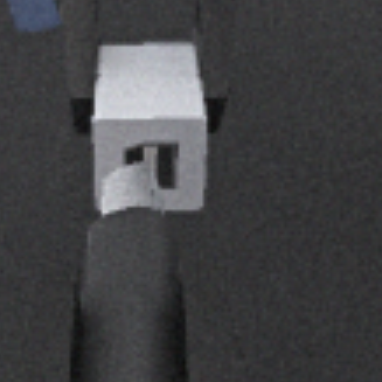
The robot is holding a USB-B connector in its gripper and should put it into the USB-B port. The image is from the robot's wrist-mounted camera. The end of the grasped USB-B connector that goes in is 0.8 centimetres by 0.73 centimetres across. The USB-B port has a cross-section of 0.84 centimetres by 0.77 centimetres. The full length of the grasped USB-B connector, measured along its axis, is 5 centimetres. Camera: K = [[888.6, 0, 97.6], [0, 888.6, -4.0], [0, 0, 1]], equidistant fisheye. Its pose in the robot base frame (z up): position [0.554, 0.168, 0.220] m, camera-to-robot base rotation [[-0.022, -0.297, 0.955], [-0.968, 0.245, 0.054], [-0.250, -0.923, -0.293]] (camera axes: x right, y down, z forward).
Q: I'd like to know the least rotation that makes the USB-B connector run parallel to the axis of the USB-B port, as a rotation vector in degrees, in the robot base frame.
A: [0, -2, 1]
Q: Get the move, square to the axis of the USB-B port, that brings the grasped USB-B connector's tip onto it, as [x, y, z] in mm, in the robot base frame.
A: [0.4, -1.9, -4.0]
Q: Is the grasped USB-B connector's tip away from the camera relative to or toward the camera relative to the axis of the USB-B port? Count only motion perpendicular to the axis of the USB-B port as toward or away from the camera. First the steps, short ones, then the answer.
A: Tip at (133, 186), USB-B port at (149, 166)
Gap along the axis ≈ 9.8 mm
Pushed straight in, it lands at (132, 148)
Its miss has a component of 18.4 px toward the camera
Scale that way ≈ 5.1 px/mm
Offset = 18.4 / 5.1 = 3.6 mm
=> Toward
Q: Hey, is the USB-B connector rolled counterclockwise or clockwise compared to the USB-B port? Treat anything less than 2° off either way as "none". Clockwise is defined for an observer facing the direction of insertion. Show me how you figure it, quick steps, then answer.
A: Across its tip, its midline runs from (110, 192) to (156, 180)
Matched to the USB-B port, that would run from (108, 186) to (157, 186)
So it's rolled about 18° counterclockwise
=> Counterclockwise
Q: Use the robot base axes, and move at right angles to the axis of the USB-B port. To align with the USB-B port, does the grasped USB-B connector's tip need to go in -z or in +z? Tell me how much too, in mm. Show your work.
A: Move right ≈ 2.6 mm, along [-0.05, -0.98, -0.21]
Move away from the camera ≈ 3.6 mm, along [0.14, 0.20, -0.97]
z: 2.6 × -0.21 + 3.6 × -0.97 = -4.0 mm
=> -z, 4.0 mm
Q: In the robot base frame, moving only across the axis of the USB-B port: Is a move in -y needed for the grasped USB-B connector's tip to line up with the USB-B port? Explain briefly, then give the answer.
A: Move right ≈ 2.6 mm, along [-0.05, -0.98, -0.21]
Move away from the camera ≈ 3.6 mm, along [0.14, 0.20, -0.97]
y: 2.6 × -0.98 + 3.6 × 0.2 = -1.8 mm
=> Yes
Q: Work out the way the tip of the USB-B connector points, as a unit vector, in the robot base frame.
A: [0.99, -0.09, 0.09]
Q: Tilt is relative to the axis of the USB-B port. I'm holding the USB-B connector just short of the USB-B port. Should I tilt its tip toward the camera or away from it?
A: Toward the camera.
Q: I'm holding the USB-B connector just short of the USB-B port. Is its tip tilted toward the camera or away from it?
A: Away from the camera.
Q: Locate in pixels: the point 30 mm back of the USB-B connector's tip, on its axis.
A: (130, 328)
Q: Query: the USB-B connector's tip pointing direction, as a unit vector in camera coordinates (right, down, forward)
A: [0.04, -0.40, 0.92]
